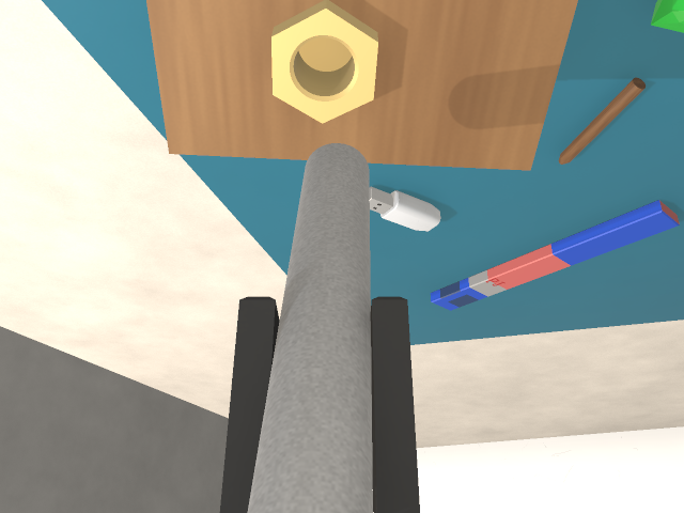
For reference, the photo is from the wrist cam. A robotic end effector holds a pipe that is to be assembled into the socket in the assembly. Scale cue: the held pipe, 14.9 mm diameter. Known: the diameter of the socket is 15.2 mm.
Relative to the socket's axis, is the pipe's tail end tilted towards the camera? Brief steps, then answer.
If it were straight, the pipe would be seen about 32° from end-on
It's seen about 28° from end-on
Its tail end leans 32 - 28 = 4° towards the camera, so its tip points away from the camera
Answer: Yes

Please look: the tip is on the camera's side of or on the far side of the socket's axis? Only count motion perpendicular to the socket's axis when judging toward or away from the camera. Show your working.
Tip at [337, 172], socket at [324, 69]
Gap along the axis ≈ 24.7 mm
Pushed straight in, it lands at [338, 121]
Its miss has a component of 51.3 px away from the camera
Scale that way ≈ 3.66 px/mm
Offset = 51.3 / 3.66 = 14.0 mm
Answer: Far side

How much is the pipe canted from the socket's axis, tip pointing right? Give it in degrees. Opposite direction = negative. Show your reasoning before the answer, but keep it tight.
Tip at [337, 172]
50 mm back along its center line: [326, 314]
If it were straight, that would be at [332, 330]
The difference has a component of 7.1 px left
At about 5.94 px/mm, that's 7.1 / 5.94 = 1.2 mm
Its tail end leans asin(1.2 / 50) = 1° that way, so its tip points right
Answer: 1

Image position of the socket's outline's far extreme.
[322, 97]

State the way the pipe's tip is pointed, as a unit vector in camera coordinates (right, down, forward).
[0.03, -0.58, 0.81]

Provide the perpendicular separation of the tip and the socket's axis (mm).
14.7 mm
